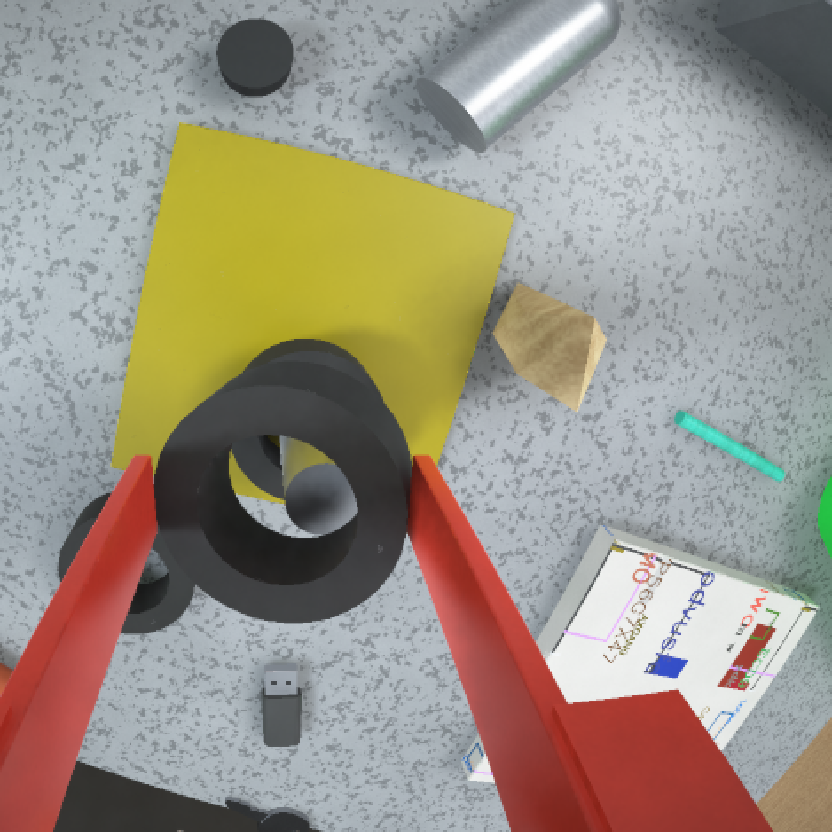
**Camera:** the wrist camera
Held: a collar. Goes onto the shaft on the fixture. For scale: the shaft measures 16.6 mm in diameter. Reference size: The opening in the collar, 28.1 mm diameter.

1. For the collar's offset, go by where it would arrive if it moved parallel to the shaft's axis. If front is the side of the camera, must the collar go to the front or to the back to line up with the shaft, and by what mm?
To the back, 10 mm.
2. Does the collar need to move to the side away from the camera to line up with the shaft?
Yes
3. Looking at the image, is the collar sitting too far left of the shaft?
Yes
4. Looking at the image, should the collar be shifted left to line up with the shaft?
No
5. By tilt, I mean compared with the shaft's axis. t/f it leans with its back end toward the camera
true
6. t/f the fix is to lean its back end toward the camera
false
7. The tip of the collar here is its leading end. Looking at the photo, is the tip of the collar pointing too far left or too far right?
It's pointing too far right.
